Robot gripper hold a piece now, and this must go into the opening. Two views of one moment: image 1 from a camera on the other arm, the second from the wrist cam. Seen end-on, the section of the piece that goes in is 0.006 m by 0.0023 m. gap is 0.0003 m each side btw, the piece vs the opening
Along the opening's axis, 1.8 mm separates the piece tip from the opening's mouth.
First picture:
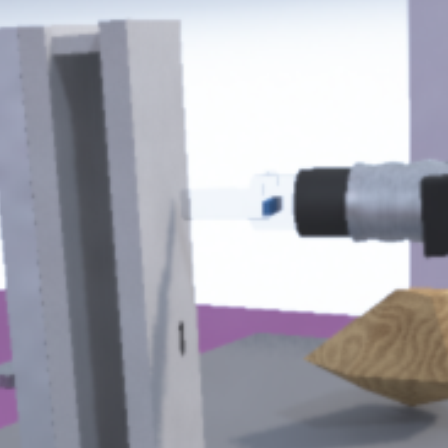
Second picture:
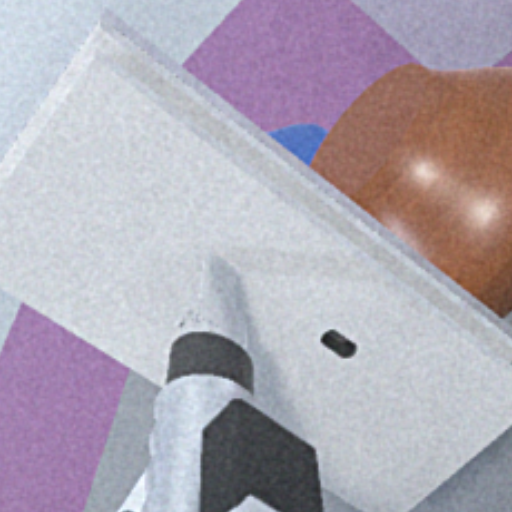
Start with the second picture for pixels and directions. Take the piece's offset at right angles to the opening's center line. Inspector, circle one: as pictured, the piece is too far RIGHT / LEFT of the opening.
Left
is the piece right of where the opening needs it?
no
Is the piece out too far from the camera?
No
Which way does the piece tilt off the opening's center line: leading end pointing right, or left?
right
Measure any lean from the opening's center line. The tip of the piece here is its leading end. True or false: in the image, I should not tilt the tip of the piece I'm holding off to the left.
False
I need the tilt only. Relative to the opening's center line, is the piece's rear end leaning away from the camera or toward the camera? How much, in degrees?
6° away
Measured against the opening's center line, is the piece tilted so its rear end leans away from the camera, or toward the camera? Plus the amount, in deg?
6° away
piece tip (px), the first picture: (182, 203)
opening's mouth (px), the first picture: (181, 338)
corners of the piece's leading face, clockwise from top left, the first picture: (179, 189), (184, 187), (185, 217), (181, 219)
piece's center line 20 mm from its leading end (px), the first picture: (278, 203)
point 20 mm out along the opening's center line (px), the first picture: (278, 337)
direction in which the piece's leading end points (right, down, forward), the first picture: [-0.92, -0.08, 0.40]
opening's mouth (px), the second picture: (339, 344)
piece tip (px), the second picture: (220, 264)
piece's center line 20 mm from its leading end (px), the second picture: (213, 342)
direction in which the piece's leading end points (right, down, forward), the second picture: [0.05, -0.70, 0.71]
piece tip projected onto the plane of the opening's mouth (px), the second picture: (219, 259)
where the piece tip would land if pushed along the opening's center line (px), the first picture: (174, 203)
